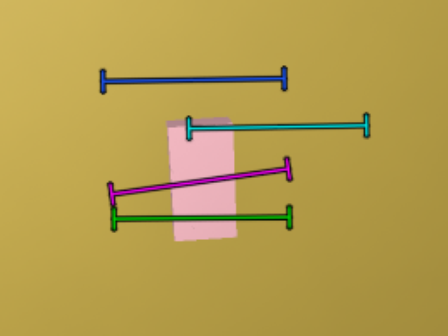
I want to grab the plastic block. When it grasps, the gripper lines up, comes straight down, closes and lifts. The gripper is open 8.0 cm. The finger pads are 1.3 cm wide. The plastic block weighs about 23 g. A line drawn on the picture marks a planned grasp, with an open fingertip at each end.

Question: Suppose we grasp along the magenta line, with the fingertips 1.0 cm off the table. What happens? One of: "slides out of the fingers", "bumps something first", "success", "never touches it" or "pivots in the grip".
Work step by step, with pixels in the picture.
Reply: Open fingertips: (111, 194) and (288, 168)
Way in: clear.
The fingers overlap it by 0.7 cm from their tips.
Width at the pads: 2.8 cm
Once gripped, the pads press on it head-on.
Weight: about 23 g
Center of mass: (201, 178), 0.1 cm horizontally from the middle of where it's gripped
The pads can hold that.
Answer: success
